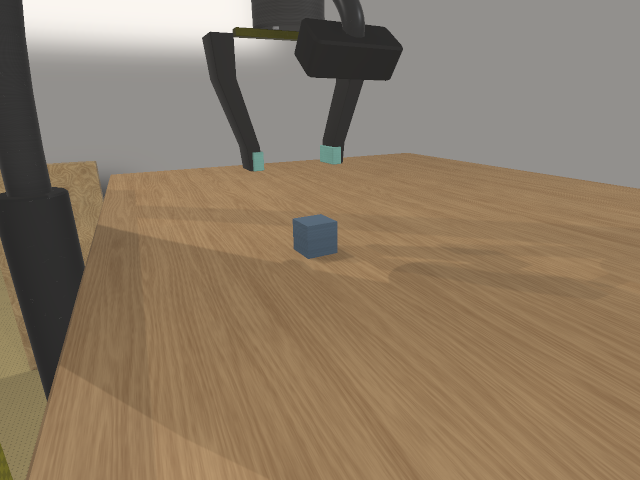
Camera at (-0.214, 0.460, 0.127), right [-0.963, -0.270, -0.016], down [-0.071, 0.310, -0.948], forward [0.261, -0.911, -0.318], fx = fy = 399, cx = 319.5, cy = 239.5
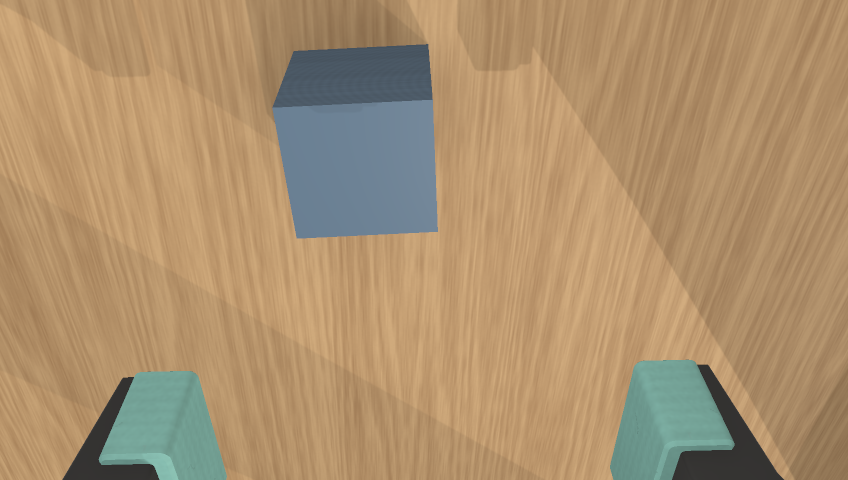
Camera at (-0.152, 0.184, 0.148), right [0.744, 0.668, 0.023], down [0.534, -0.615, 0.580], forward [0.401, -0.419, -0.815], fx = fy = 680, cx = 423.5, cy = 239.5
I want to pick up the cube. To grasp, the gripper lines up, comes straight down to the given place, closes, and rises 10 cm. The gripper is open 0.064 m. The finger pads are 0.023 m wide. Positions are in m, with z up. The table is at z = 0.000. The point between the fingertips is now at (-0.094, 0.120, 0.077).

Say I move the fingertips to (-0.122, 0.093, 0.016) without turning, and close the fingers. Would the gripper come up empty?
Yes.
